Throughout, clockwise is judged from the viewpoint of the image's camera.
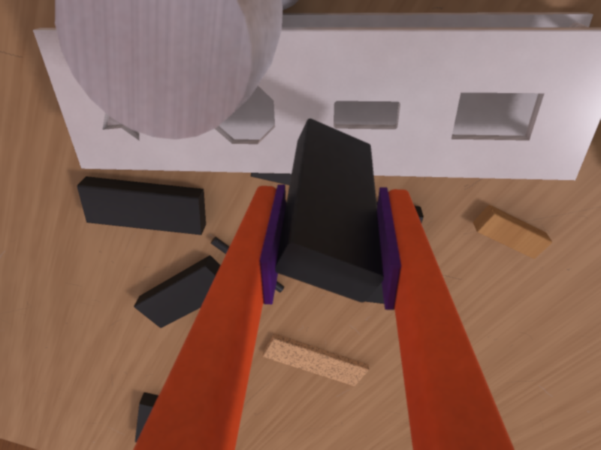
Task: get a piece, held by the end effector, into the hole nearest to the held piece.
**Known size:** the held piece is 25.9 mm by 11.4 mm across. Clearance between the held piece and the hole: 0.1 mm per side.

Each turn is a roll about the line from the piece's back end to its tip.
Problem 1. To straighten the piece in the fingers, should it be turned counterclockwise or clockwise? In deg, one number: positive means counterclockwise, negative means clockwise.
24.1

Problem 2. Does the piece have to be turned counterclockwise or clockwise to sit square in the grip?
Counterclockwise

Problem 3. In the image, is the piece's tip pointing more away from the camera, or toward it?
Away
